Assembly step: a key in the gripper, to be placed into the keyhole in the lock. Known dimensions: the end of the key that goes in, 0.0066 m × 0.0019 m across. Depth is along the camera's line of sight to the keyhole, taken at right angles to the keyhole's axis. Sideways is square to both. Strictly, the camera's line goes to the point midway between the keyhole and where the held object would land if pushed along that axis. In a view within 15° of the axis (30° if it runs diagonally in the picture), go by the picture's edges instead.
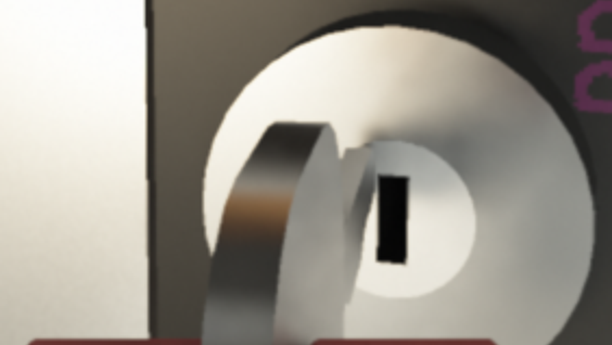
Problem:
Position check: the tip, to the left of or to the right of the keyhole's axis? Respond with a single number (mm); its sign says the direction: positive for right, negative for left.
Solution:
-3.5
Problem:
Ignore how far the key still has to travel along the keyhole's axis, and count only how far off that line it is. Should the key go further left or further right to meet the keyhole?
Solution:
right
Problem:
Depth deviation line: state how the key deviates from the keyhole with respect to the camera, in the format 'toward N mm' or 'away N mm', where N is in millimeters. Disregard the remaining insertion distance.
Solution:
toward 1.8 mm
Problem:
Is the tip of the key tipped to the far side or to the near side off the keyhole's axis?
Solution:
Far side
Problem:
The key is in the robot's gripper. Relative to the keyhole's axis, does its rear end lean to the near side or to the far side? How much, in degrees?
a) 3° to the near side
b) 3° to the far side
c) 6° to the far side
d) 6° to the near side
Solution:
a
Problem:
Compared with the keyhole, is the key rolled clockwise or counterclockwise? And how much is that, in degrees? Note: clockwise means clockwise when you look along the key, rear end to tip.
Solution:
1° counterclockwise
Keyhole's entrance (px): [392, 219]
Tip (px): [362, 178]
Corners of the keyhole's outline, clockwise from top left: [377, 173], [409, 176], [407, 265], [375, 262]
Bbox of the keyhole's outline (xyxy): [375, 173, 409, 265]
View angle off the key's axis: 18°
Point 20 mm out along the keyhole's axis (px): [340, 324]
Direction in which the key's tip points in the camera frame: [0.16, -0.21, 0.97]
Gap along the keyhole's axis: 0.2 mm
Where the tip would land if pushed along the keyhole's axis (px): [363, 177]
